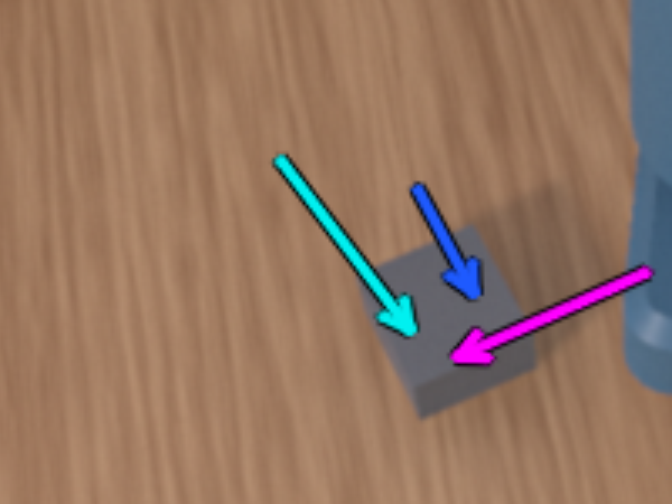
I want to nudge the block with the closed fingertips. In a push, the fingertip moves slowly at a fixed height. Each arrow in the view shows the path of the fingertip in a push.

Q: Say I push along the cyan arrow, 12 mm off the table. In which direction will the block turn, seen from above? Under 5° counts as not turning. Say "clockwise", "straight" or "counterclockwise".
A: counterclockwise
